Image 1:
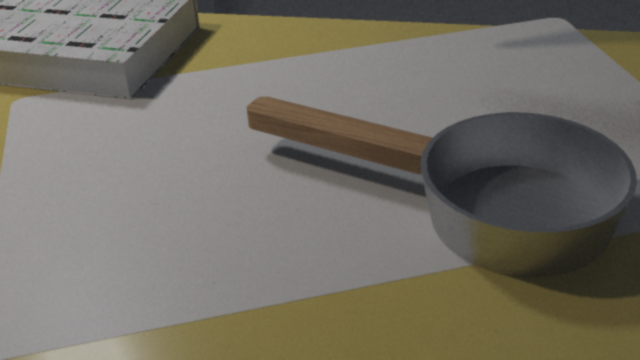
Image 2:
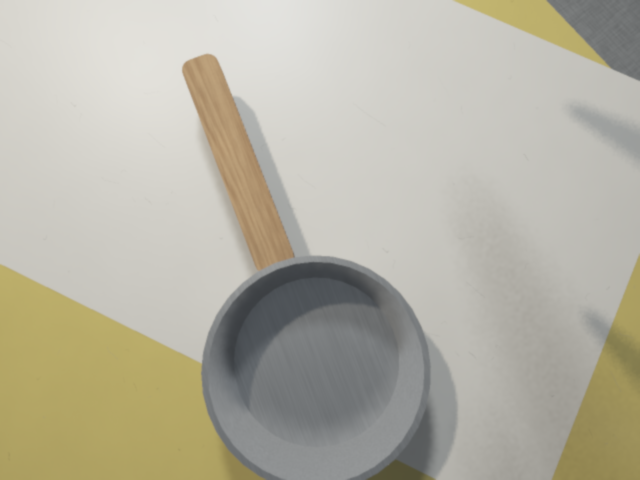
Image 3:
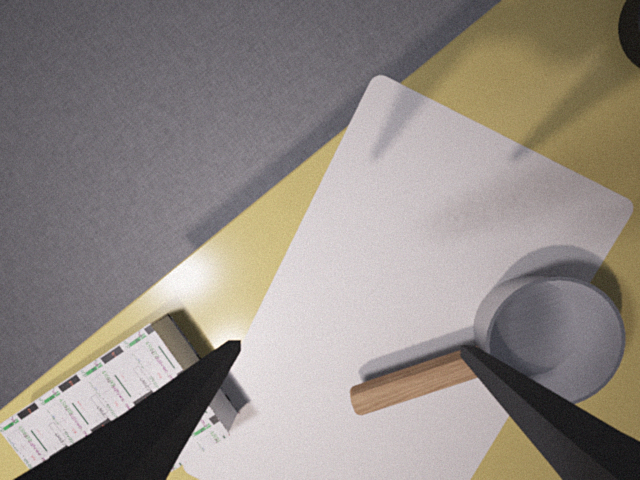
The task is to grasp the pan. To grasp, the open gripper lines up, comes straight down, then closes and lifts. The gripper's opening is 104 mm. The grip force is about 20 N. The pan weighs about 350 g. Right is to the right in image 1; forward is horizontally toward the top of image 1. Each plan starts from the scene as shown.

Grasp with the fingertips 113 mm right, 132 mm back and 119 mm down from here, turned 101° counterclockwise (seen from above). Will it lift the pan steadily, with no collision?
No.

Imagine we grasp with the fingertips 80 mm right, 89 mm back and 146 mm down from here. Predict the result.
A finger hits the pan on the way in.

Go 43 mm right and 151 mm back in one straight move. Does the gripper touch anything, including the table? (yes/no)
no
